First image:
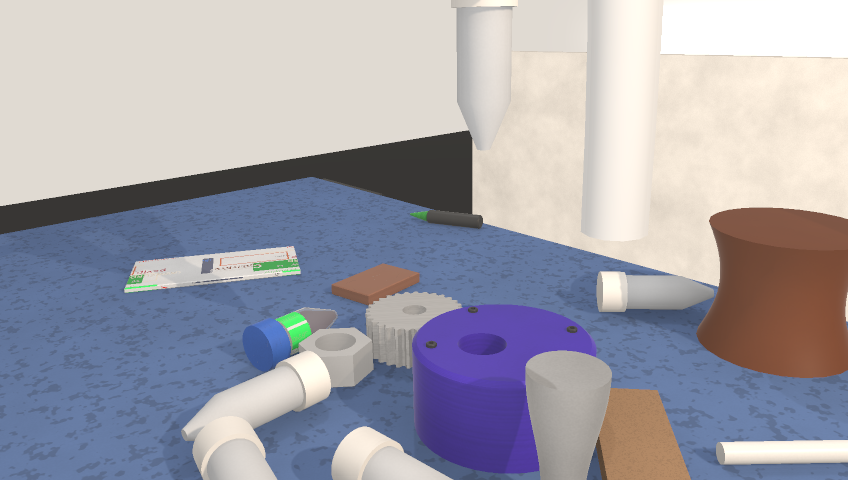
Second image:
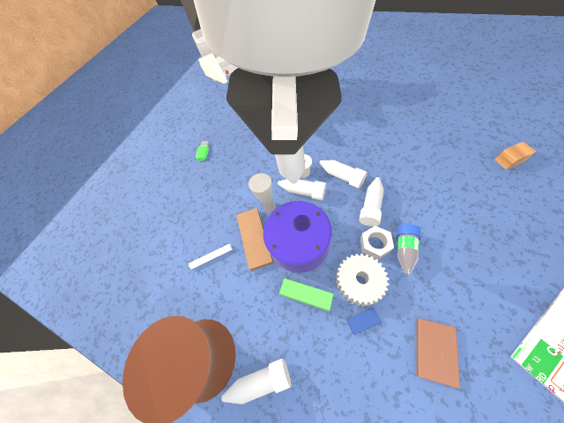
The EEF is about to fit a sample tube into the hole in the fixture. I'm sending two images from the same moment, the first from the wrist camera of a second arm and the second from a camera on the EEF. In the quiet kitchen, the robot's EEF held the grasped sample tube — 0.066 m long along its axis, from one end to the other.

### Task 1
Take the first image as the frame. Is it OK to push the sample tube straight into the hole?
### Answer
Yes. It's lined up and straight, so push it straight in.
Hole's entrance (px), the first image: (482, 343)
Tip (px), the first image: (483, 149)
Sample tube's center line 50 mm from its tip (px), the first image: (484, 13)
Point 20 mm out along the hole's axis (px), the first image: (482, 299)
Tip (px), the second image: (294, 181)
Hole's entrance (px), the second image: (301, 222)
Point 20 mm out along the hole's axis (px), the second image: (300, 215)
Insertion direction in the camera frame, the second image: [0.15, 0.46, 0.88]
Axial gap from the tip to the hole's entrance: 83 mm
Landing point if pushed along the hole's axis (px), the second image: (301, 222)
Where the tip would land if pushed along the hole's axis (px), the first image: (482, 343)
